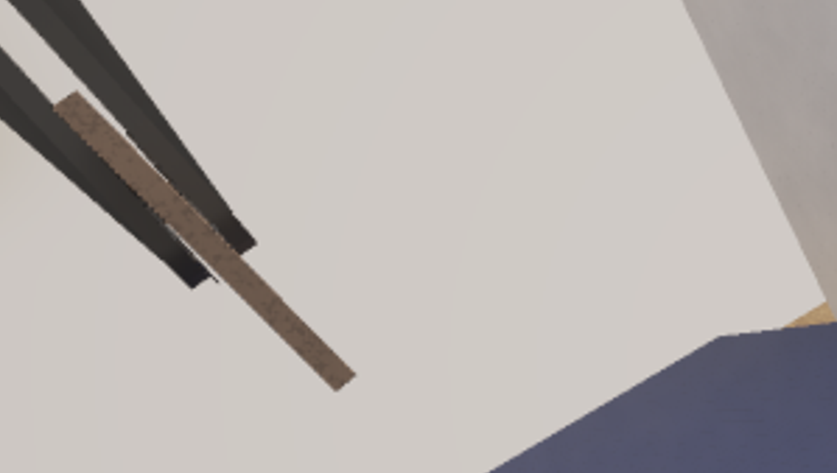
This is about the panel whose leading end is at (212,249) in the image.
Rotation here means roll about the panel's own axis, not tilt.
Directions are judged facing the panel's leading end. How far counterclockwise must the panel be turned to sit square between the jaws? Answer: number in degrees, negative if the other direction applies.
-3
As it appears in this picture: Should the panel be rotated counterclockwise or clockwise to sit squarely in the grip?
clockwise
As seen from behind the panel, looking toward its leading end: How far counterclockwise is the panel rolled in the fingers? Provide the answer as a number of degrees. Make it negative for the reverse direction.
-3
